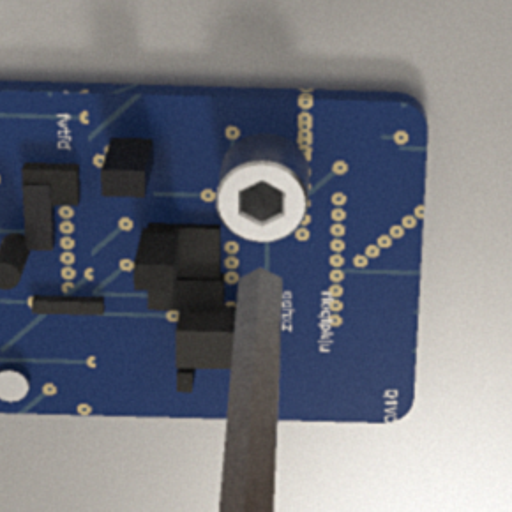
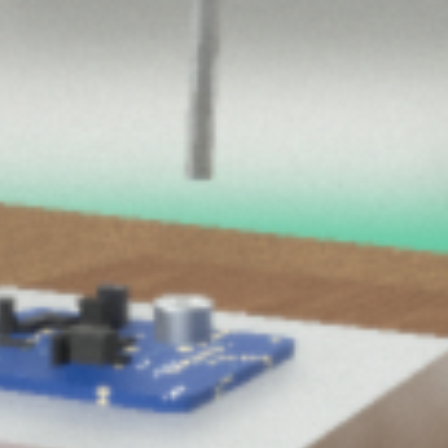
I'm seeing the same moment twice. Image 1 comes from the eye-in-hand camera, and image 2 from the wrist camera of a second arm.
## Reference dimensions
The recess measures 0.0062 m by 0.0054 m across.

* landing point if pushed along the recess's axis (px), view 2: [198, 298]
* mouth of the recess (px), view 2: [183, 301]
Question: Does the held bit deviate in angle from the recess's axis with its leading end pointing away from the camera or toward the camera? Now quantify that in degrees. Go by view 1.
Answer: away, 2°
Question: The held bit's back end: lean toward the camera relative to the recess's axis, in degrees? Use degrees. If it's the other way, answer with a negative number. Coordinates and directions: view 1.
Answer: +2
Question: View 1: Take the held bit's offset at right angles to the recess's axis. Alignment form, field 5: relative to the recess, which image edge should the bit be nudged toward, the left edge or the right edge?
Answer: Left edge
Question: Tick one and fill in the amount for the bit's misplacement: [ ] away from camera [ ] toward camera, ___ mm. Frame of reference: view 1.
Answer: Toward camera, 4.2 mm
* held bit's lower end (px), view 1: [260, 287]
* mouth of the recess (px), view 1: [261, 203]
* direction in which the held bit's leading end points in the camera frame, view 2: [-0.07, 0.98, 0.19]
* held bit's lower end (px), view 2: [198, 178]
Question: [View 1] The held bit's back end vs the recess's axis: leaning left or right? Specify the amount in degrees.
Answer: right, 1°
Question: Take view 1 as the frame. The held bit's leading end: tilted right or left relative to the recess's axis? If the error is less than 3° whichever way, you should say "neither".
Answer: neither
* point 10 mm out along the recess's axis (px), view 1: [256, 245]
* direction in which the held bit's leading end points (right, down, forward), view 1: [-0.03, -0.29, 0.96]
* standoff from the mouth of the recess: 25.0 mm
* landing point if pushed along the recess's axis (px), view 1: [272, 176]
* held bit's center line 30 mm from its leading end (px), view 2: [205, 29]
